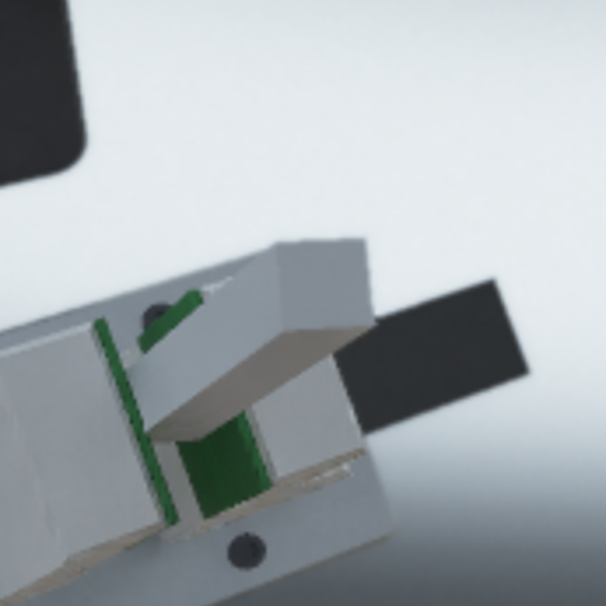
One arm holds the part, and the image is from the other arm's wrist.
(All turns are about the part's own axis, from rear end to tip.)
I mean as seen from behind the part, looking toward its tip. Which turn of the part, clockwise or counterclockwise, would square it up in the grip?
clockwise
